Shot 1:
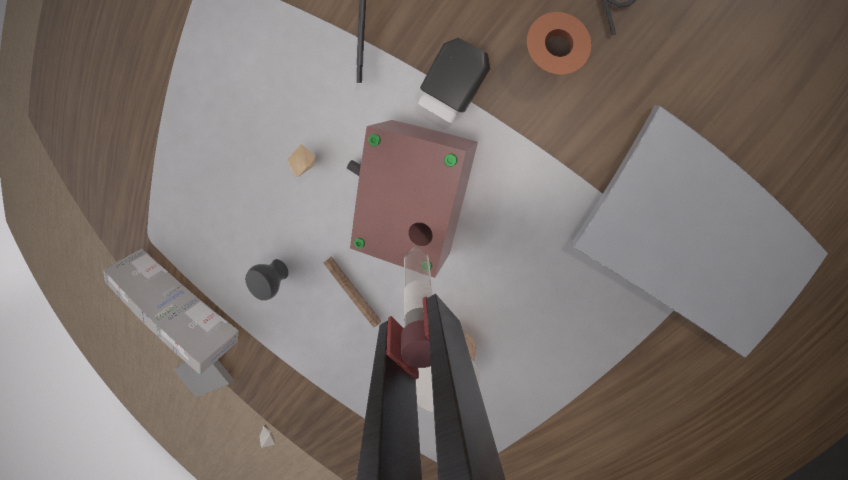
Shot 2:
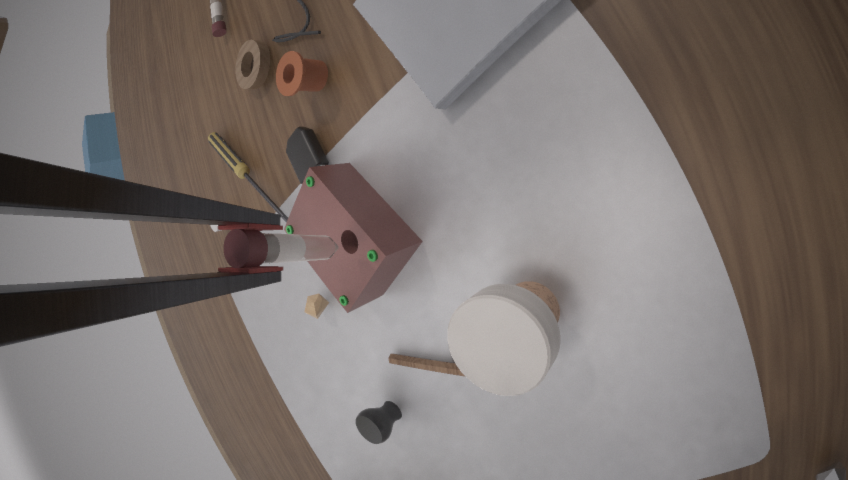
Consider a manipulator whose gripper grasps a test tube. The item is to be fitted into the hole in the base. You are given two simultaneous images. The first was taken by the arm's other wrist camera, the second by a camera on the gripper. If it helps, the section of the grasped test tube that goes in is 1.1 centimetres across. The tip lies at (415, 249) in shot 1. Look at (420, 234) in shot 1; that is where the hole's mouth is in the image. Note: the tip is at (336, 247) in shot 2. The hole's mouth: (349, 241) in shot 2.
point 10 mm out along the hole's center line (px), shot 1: (413, 242)
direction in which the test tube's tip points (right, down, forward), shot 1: [-0.05, -0.50, 0.87]
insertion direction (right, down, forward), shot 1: [0.31, -0.37, 0.87]
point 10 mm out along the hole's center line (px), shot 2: (334, 246)
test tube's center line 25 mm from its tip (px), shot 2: (305, 247)
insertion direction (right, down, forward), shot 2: [0.57, -0.22, 0.79]
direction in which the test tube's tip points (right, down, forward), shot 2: [0.32, 0.01, 0.95]
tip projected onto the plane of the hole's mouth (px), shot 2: (353, 241)
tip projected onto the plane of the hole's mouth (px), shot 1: (423, 239)
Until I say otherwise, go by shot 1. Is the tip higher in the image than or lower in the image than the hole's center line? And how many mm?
2.4 mm lower
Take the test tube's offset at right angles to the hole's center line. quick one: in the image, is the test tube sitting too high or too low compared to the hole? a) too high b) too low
b
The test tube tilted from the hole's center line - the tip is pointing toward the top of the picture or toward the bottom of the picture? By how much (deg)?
7 degrees up
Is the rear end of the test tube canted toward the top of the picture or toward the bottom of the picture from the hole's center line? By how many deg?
7 degrees down
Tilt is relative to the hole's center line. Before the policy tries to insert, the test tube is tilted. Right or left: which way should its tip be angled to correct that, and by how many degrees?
Right, 20 degrees
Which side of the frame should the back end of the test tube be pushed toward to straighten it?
Left
